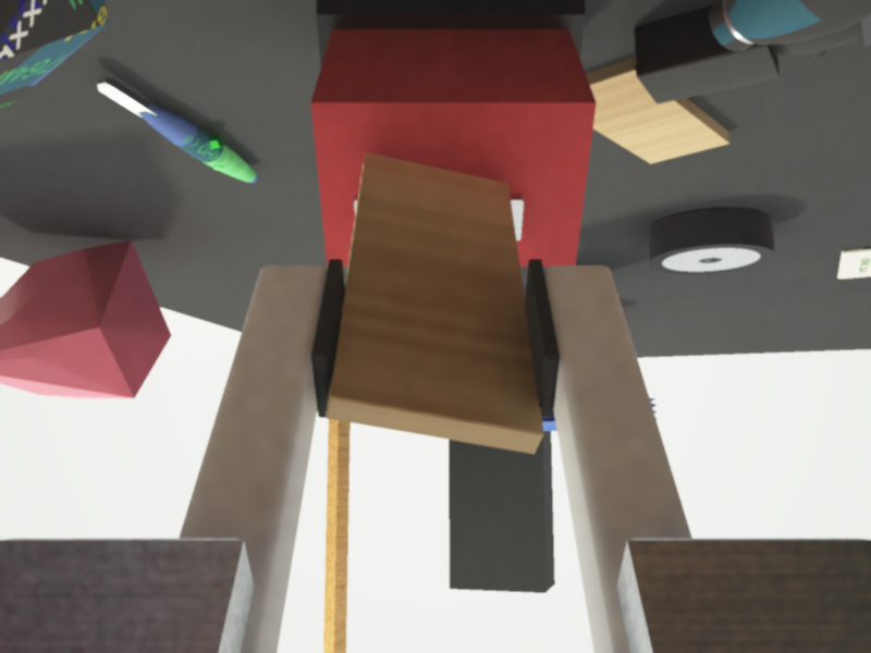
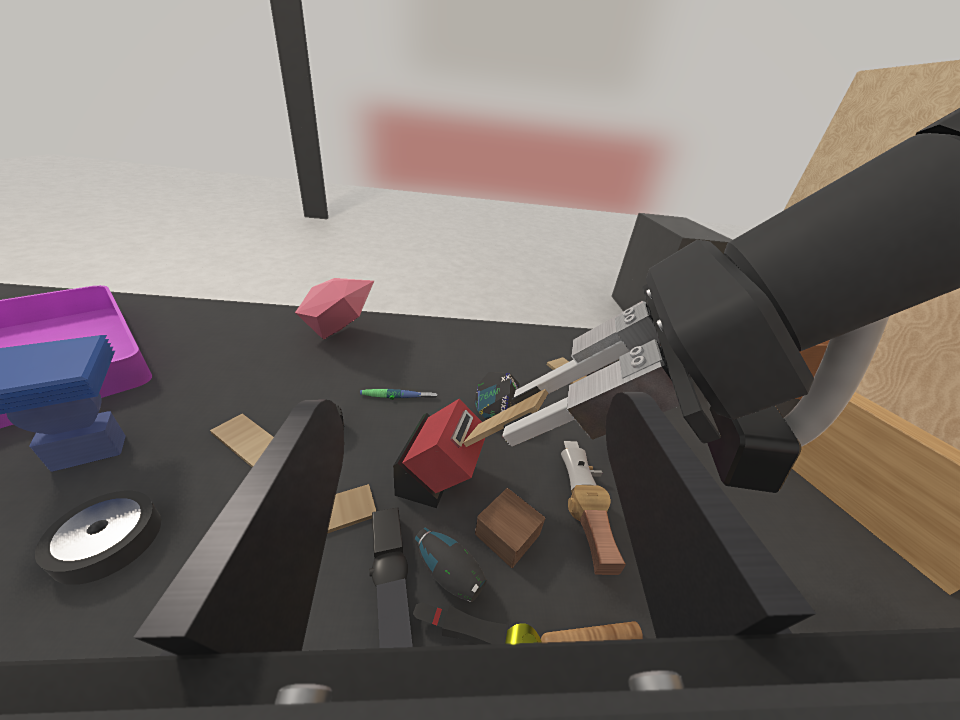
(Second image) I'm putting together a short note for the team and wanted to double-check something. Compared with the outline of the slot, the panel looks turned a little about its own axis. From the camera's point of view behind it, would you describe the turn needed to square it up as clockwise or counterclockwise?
Counterclockwise
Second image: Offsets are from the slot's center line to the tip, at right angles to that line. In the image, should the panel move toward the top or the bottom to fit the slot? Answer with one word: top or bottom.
top
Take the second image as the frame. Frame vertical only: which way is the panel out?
Toward the bottom
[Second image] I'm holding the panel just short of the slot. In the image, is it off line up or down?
down
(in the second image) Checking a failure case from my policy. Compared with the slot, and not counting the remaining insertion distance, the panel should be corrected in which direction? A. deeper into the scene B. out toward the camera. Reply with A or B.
B
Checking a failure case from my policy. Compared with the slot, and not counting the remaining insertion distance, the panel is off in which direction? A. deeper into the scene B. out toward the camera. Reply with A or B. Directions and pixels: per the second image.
A
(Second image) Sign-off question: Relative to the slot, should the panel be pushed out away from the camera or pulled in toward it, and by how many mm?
In toward the camera, 4.2 mm
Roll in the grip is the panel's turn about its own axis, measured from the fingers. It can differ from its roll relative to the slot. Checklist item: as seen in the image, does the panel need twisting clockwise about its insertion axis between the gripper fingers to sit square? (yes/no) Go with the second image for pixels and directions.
No
